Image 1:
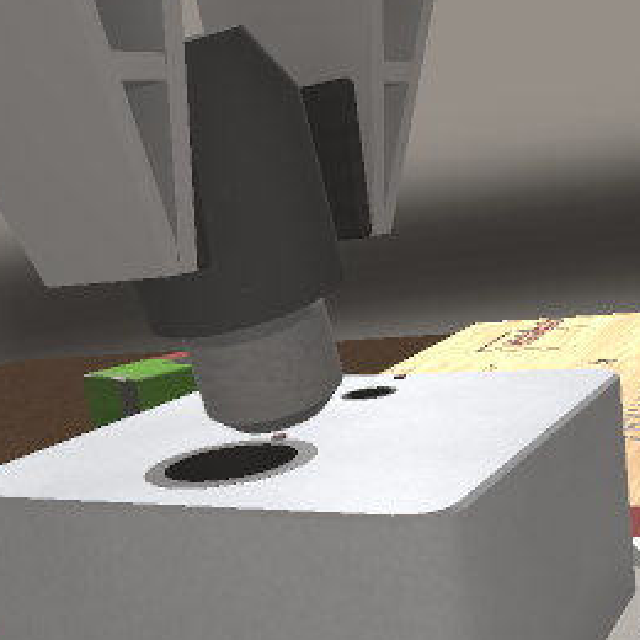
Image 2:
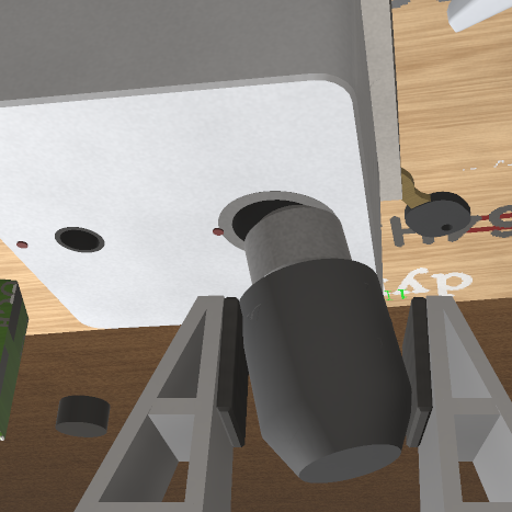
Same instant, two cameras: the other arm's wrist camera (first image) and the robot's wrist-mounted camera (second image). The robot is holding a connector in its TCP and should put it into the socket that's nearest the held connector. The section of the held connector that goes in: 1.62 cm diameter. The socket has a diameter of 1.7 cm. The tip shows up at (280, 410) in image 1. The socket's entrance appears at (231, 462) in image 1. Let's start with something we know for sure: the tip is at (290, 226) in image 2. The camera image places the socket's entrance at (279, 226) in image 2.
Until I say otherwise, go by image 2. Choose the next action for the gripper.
Swing the connector's tail end 13° to the left and 2° further from the camera, pivoting on its tip. Move the connector 2 mm to the left and 12 mm further from the camera. Then slide it straight in.

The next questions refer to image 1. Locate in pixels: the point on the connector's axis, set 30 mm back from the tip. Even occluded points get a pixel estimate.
(203, 152)

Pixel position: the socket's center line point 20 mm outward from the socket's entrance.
(206, 304)

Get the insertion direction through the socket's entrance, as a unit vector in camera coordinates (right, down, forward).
[0.13, 0.97, 0.21]

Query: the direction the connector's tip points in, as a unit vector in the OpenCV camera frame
[0.25, 0.89, 0.39]

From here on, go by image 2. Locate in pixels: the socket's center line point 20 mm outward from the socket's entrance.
(275, 326)

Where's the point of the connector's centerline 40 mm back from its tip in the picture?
(348, 458)

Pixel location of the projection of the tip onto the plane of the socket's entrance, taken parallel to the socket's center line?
(291, 188)

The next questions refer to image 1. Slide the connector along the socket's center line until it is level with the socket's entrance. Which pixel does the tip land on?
(289, 474)

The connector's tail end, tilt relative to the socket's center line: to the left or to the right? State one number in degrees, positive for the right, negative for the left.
-8

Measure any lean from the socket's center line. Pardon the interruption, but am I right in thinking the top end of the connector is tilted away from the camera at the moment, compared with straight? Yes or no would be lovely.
No
